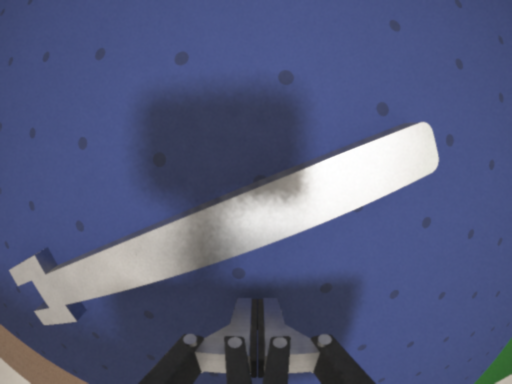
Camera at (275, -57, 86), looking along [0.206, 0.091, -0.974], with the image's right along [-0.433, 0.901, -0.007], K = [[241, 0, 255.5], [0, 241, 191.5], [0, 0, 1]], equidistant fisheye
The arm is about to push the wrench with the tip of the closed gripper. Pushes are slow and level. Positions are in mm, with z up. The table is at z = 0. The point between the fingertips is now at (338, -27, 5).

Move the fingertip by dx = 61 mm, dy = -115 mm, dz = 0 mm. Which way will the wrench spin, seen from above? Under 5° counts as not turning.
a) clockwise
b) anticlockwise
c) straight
a

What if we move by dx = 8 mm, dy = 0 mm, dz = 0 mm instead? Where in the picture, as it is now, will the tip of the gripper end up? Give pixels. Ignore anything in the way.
(249, 321)
